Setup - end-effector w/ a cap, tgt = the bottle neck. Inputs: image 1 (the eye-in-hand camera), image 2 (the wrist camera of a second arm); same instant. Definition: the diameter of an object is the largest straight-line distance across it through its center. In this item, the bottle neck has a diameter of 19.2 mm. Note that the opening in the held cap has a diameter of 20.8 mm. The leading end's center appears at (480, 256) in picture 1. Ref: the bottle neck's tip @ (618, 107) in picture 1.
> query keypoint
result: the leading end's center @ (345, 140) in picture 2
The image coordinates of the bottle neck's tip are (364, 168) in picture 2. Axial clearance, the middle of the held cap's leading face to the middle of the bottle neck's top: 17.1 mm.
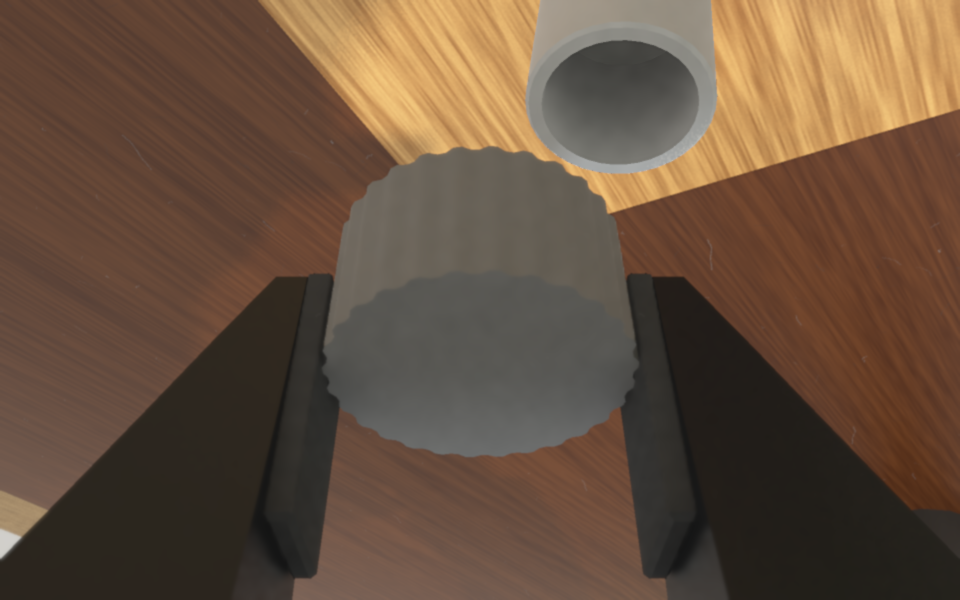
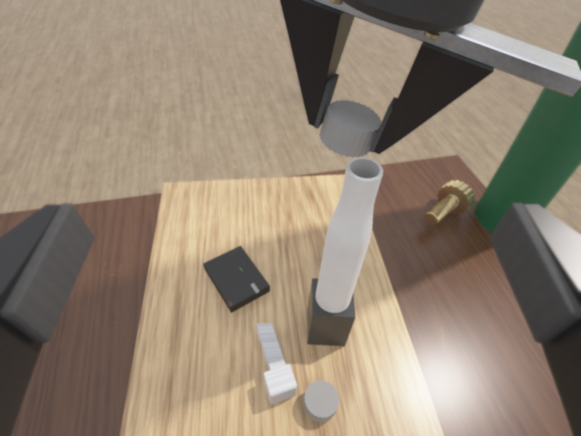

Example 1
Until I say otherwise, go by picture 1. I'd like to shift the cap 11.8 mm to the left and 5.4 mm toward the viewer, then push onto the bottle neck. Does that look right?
Not yet. That move goes the wrong way. Tilt the cap's tail end 8 degrees to the left and 4 degrees away from the viewer, pivoting on its leading end. Move the cap 11.8 mm to the right and 5.4 mm toward the viewer. Then guide it straight on.
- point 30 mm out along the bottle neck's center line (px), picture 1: (607, 353)
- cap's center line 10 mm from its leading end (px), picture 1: (480, 339)
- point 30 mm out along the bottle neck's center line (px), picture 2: (377, 118)
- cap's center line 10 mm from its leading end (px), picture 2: (351, 122)
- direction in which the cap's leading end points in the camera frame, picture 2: [-0.20, 0.67, 0.71]
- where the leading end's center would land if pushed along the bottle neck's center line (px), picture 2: (340, 167)
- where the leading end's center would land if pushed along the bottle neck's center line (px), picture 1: (501, 136)
